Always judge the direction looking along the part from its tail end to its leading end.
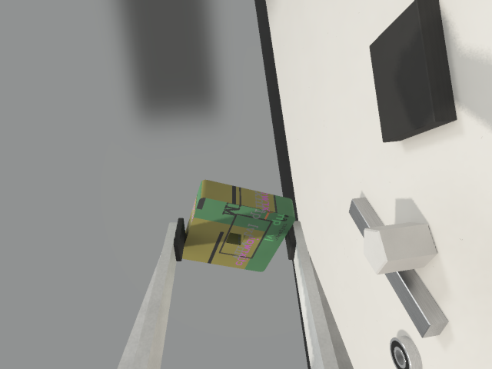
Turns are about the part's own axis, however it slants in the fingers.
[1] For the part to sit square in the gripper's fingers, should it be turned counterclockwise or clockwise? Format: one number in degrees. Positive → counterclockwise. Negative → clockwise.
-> 17.2
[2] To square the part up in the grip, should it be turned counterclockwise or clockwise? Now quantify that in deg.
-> 17.2° counterclockwise
